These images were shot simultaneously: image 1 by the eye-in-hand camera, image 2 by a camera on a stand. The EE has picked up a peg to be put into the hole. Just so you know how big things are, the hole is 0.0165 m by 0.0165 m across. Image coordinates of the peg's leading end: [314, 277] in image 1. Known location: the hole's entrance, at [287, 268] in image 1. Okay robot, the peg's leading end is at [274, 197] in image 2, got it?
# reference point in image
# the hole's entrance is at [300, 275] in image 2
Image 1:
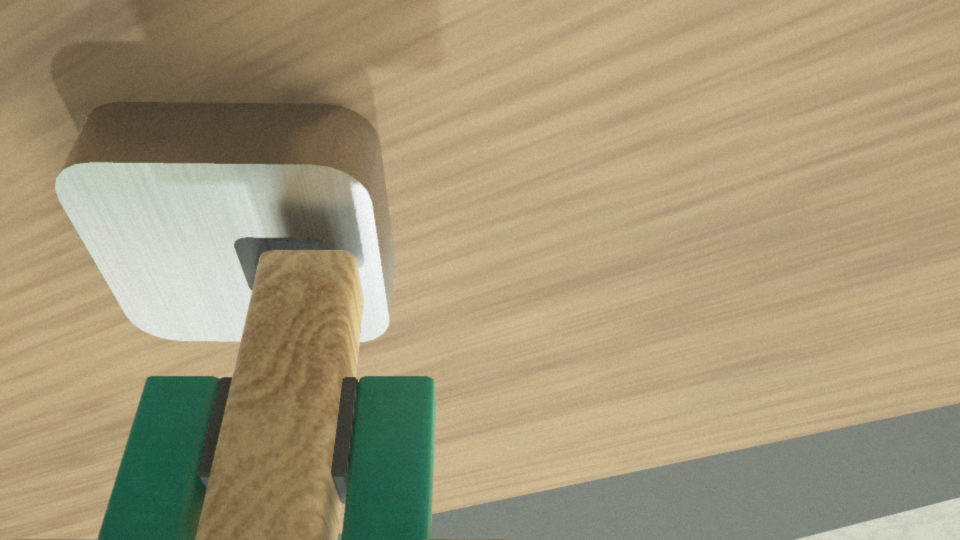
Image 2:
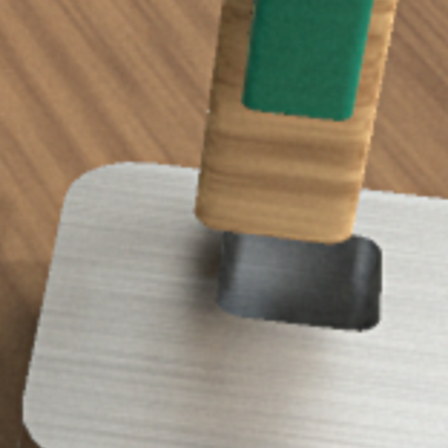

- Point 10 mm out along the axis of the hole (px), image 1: [277, 313]
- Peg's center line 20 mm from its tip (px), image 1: [297, 377]
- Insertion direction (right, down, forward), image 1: [0.01, -0.77, 0.63]
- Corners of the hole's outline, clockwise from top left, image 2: [224, 218], [382, 238], [380, 335], [214, 313]
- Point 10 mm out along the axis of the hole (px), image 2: [314, 193]
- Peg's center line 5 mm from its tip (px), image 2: [281, 155]
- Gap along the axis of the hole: 0.005 m
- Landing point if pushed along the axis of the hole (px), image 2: [268, 236]
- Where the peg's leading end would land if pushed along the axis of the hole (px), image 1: [318, 255]

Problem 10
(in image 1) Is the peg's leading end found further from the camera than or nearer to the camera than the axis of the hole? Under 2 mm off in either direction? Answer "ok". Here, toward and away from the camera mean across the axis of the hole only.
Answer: Nearer

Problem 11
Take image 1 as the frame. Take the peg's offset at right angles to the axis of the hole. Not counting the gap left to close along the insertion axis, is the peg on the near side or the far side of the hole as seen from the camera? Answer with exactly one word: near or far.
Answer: near

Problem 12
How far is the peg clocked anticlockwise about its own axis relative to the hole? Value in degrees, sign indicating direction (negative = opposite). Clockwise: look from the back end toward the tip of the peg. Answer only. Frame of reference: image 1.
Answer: 0

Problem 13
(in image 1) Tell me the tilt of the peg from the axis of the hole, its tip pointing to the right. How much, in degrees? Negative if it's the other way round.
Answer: -1

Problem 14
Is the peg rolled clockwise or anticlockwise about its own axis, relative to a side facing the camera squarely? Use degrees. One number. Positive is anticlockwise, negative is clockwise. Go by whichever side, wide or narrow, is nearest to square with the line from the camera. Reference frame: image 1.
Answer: 15

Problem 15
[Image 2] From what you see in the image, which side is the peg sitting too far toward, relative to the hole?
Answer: The left

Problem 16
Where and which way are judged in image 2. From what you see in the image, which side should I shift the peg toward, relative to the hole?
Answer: The right
